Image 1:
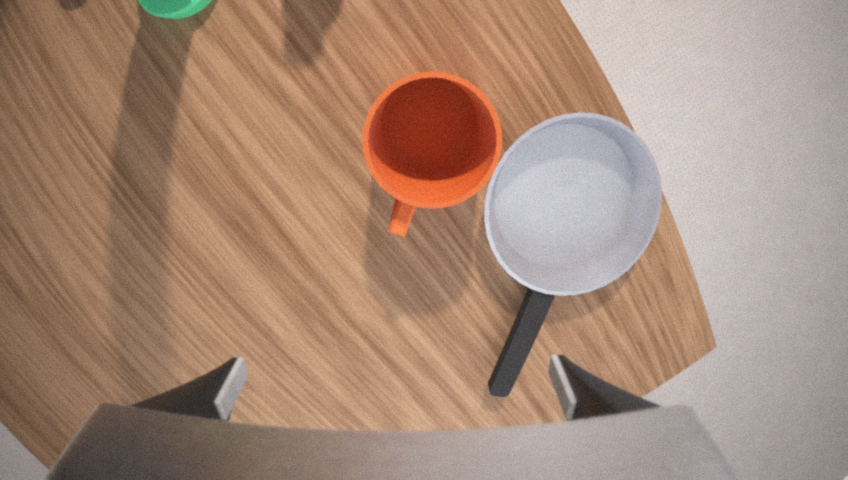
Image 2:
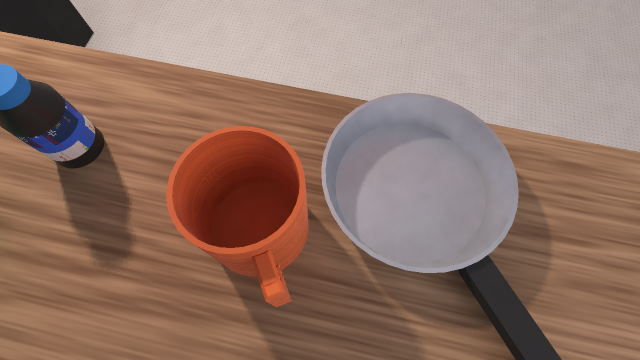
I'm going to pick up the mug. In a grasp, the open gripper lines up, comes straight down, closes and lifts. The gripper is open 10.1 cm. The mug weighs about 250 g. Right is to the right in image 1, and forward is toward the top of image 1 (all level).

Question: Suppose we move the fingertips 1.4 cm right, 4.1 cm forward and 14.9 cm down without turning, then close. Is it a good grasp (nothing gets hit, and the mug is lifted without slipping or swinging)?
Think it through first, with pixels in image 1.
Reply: Open fingertips: (346, 154) and (511, 151)
Their height above the table: 9.7 cm
Way in: clear.
Between the pads: nothing. They close 0.4 cm short of it.
Answer: No

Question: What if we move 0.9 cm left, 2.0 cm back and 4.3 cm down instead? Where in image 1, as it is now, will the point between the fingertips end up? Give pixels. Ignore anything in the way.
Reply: (379, 340)

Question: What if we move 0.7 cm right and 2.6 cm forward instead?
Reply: (416, 301)

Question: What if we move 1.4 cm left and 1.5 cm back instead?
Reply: (356, 402)

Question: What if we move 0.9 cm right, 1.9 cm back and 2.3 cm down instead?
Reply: (421, 369)

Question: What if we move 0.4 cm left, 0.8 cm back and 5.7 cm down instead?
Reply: (392, 301)

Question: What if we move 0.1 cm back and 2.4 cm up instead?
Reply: (390, 426)

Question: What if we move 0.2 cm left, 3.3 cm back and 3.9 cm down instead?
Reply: (396, 371)
